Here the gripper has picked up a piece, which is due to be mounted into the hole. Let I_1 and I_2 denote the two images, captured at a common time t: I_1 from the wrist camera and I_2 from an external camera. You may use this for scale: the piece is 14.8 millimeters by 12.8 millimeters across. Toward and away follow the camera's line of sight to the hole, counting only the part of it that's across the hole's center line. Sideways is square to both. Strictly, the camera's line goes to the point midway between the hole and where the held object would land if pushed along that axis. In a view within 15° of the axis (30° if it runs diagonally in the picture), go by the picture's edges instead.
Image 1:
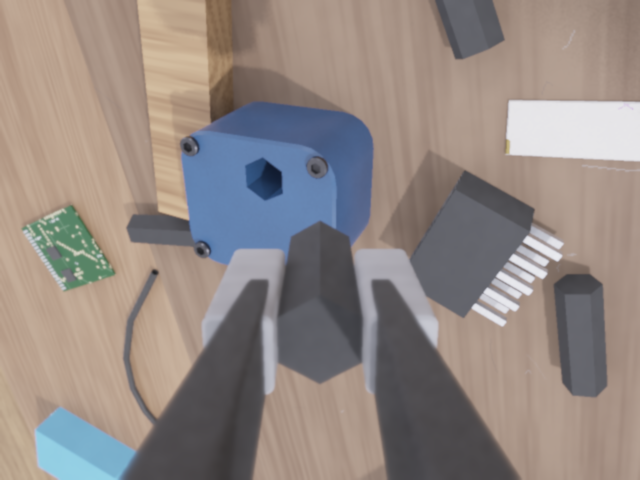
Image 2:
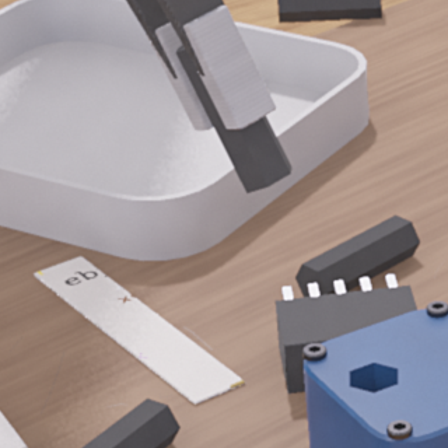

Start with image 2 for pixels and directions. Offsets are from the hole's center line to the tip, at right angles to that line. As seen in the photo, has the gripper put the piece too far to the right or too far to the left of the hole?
It has put it too far to the left.

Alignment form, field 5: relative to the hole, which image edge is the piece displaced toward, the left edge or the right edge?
Left edge

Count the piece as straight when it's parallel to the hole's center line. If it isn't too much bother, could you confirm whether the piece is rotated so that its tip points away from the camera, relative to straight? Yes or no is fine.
No

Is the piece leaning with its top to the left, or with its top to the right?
Top to the left

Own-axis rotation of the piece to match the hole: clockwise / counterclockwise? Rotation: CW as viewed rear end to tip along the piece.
clockwise

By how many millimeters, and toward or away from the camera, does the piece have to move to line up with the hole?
31.0 mm toward the camera.
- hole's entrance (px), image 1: (263, 179)
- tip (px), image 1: (320, 252)
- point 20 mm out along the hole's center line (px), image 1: (231, 205)
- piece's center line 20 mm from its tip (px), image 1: (320, 286)
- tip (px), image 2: (269, 180)
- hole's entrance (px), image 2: (373, 377)
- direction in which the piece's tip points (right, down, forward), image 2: [0.40, 0.88, 0.27]
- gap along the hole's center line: 45.1 mm
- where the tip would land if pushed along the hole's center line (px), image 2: (281, 323)
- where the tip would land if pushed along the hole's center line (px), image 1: (381, 177)
